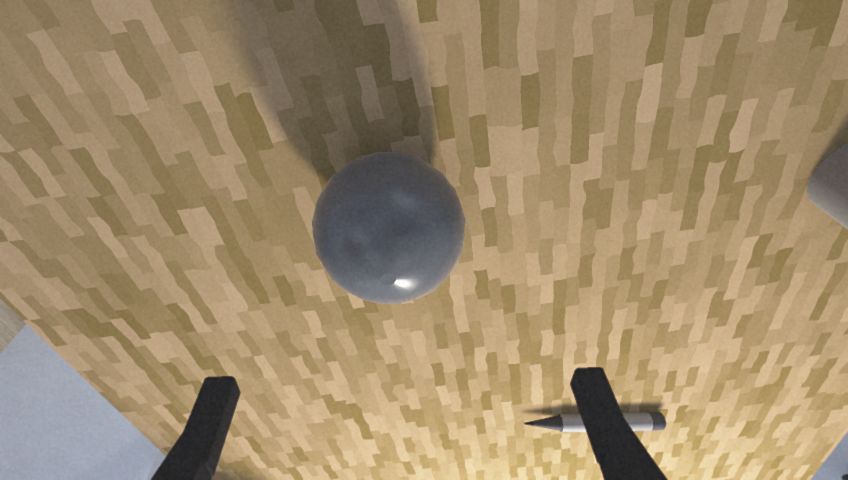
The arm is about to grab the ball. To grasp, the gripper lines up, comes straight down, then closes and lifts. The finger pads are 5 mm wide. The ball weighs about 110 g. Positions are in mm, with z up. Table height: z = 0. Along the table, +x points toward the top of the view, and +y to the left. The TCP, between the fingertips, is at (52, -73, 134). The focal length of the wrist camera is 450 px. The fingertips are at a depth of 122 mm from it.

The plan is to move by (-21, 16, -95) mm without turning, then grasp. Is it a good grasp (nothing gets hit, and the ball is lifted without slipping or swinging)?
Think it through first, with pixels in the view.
Open fingertips: (274, 235) and (469, 232)
Their height above the table: 39 mm
Way in: clear.
The fingers overlap it by 32 mm from their tips.
Width at the pads: 69 mm
Once gripped, the pads press on it about 10° from head-on.
Weight: about 110 g
Center of mass: (389, 228), 0 mm horizontally from the middle of where it's gripped
The pads can hold that.
Answer: Yes
